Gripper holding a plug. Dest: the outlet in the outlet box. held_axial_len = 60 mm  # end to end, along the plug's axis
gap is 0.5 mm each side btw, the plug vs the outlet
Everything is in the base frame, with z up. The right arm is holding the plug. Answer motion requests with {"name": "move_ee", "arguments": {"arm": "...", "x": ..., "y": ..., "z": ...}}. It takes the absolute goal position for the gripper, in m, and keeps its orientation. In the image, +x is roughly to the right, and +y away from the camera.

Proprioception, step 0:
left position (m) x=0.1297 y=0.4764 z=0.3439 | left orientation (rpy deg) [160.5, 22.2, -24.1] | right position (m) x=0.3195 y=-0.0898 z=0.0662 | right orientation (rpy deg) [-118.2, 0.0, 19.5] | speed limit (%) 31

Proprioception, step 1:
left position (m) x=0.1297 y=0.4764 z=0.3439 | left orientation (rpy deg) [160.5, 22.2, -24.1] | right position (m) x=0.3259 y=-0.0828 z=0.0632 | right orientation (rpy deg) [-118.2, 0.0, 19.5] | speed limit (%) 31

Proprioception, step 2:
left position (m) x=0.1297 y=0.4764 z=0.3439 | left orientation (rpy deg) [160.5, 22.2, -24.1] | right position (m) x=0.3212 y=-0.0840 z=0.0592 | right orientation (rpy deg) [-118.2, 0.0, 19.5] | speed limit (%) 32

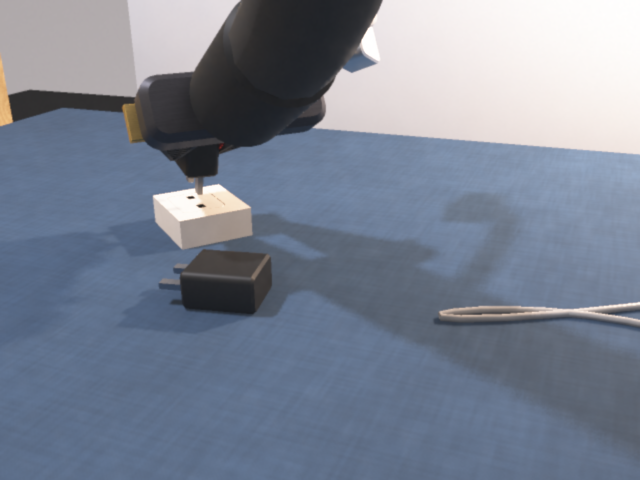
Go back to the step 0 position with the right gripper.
{"name": "move_ee", "arguments": {"arm": "right", "x": 0.3195, "y": -0.0898, "z": 0.0662}}

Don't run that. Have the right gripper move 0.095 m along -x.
{"name": "move_ee", "arguments": {"arm": "right", "x": 0.2262, "y": -0.0840, "z": 0.0592}}
